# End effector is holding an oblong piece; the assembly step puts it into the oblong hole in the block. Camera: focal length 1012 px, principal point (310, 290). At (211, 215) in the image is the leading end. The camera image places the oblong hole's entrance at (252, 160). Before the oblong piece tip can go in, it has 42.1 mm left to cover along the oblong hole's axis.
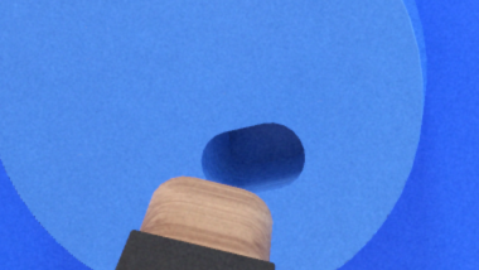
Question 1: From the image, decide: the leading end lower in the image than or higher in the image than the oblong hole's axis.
higher

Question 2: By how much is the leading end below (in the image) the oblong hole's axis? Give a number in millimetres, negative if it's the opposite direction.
-1.4

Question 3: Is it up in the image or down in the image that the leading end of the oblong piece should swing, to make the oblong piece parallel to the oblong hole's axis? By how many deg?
down, 5°

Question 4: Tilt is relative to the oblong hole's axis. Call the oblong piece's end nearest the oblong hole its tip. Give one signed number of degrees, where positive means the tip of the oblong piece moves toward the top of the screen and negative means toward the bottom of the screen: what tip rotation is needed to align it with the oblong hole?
-5

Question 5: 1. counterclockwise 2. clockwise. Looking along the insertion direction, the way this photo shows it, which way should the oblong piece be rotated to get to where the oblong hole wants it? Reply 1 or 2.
1

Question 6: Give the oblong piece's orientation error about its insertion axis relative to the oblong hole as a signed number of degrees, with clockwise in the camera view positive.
29°

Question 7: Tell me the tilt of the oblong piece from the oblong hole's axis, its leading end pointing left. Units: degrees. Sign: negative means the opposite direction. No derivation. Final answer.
+7

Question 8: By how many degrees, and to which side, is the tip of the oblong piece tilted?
7° to the left
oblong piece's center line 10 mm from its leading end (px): (206, 239)
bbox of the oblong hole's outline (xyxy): [201, 122, 304, 196]
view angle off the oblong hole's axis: 18°
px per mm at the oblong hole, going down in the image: 4.7
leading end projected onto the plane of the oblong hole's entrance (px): (256, 153)
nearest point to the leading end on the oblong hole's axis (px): (207, 223)
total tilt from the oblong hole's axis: 9°
